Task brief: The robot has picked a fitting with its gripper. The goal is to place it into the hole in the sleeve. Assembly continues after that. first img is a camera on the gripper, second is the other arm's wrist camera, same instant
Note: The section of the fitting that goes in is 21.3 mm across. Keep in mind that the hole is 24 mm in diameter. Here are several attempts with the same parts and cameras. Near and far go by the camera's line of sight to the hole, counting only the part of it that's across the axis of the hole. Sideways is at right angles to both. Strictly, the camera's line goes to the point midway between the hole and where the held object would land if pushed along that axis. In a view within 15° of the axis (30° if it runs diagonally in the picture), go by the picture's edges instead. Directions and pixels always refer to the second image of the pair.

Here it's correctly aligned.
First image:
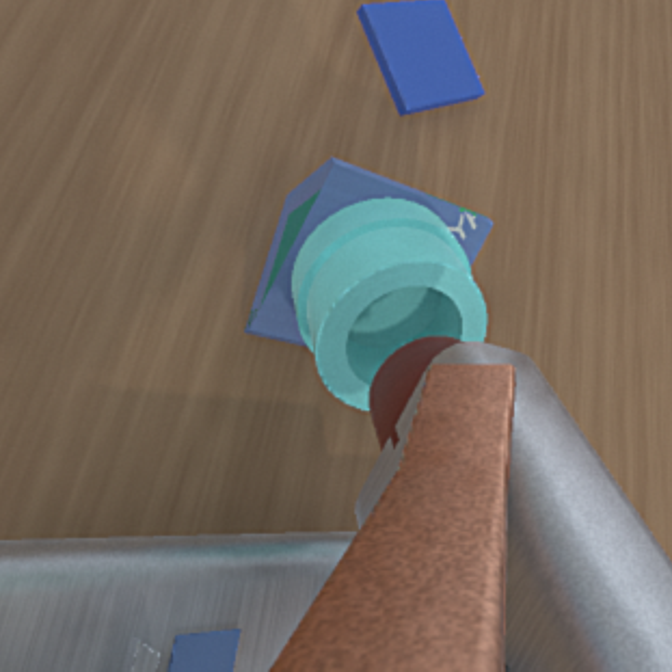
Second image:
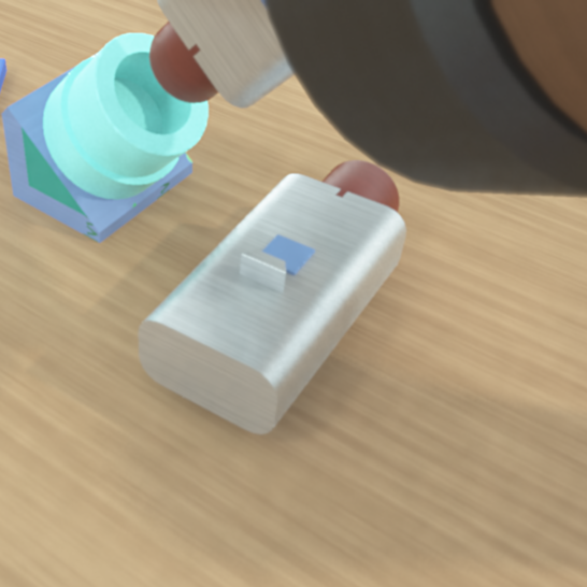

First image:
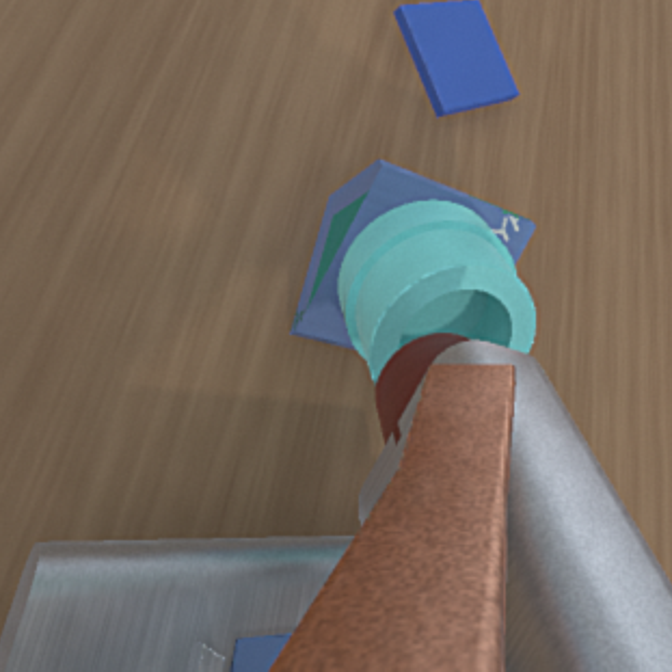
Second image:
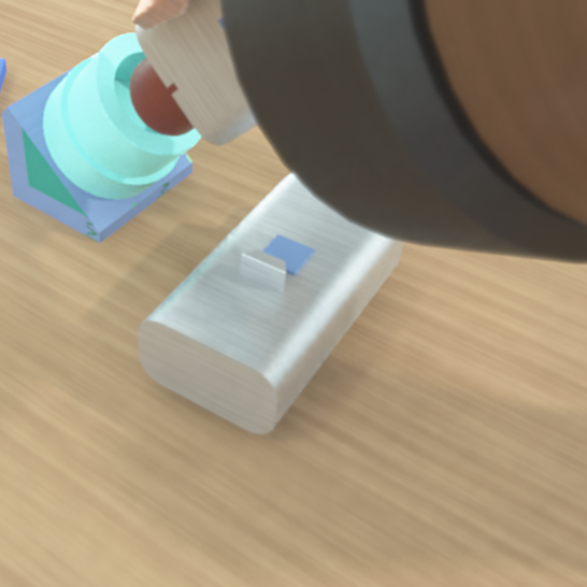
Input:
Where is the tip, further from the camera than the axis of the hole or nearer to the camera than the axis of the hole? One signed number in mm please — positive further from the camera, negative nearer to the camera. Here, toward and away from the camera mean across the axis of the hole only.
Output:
-7.3
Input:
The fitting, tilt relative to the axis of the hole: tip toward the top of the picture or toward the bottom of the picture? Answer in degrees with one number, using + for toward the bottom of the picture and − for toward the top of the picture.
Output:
-1.5

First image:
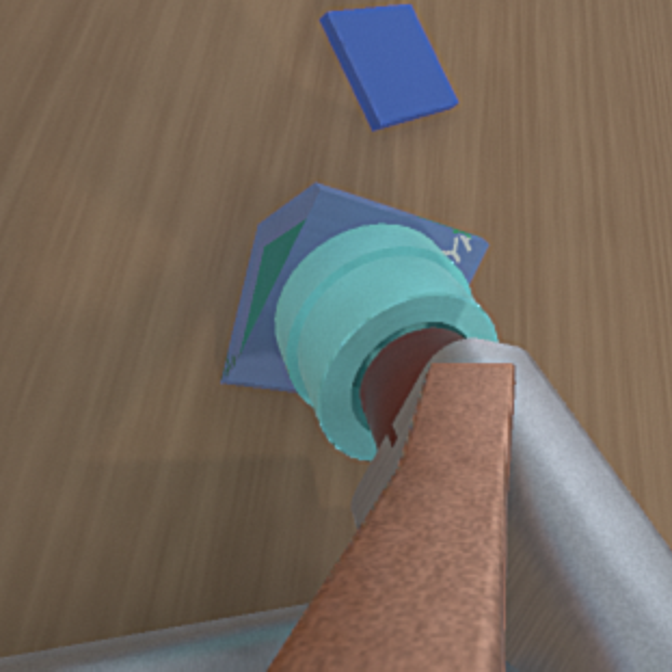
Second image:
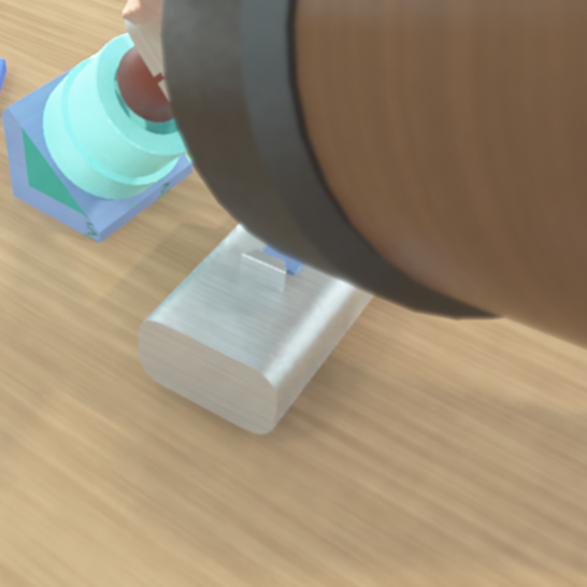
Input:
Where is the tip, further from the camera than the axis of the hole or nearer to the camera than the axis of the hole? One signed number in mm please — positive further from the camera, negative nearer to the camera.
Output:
-1.2
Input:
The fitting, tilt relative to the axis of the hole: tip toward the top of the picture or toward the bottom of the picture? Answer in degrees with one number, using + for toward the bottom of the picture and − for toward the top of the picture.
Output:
-5.0

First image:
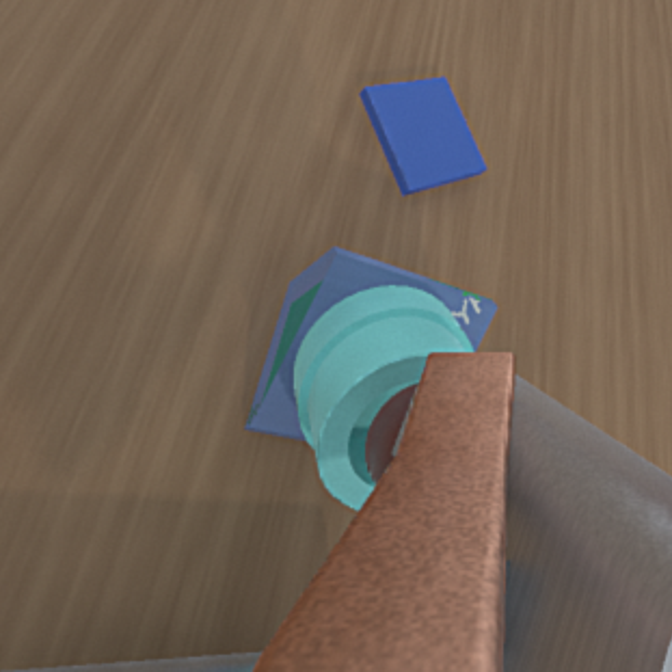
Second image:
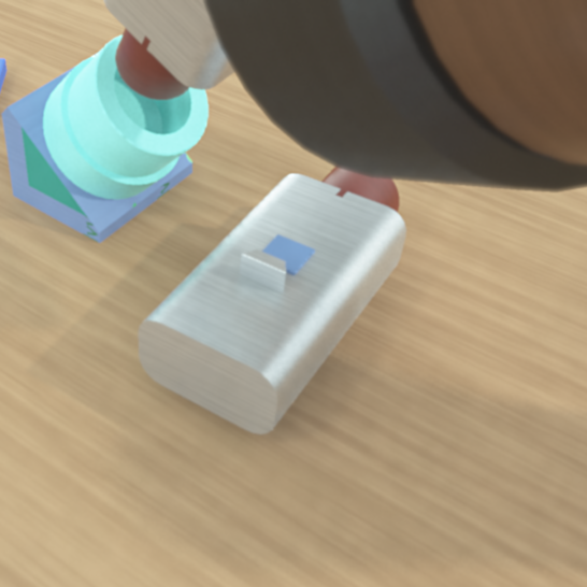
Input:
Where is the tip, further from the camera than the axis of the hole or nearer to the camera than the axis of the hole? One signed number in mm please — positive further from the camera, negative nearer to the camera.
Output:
-1.5
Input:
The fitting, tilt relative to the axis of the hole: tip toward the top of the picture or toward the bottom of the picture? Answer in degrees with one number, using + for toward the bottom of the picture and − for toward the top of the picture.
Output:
14.5

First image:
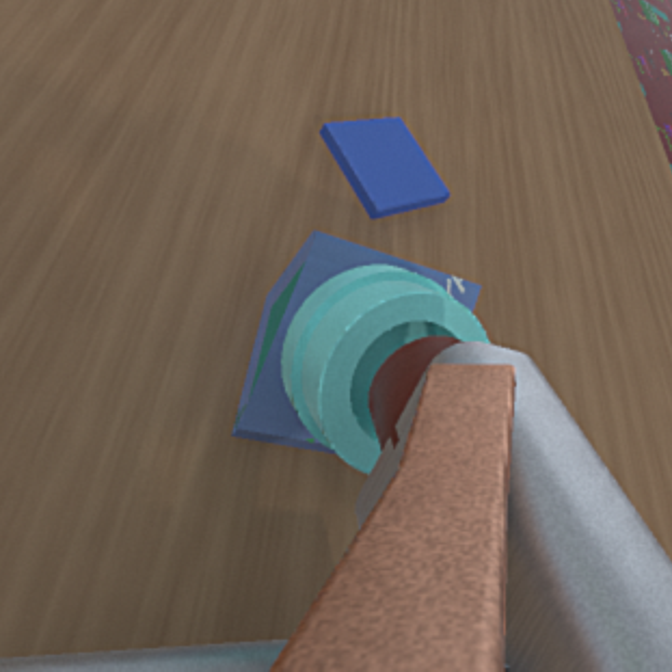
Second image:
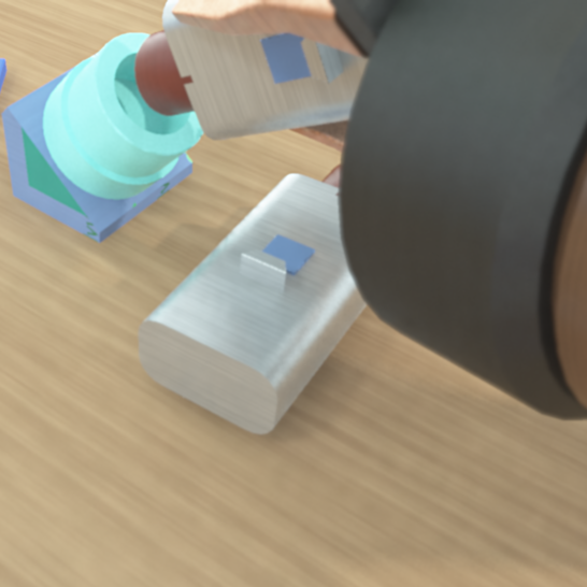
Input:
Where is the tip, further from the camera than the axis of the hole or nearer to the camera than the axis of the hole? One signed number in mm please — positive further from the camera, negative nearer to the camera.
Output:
-0.7
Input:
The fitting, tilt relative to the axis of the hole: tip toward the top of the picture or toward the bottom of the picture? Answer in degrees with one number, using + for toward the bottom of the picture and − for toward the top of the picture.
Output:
-20.3
